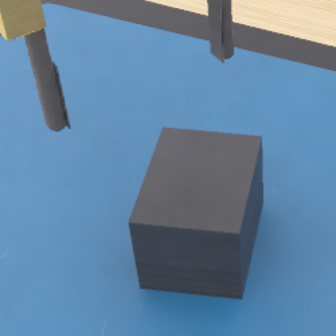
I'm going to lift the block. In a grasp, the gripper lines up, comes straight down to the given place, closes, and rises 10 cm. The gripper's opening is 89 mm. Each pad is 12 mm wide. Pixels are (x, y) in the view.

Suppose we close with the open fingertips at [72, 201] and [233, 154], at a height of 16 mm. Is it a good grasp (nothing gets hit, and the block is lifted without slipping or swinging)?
No
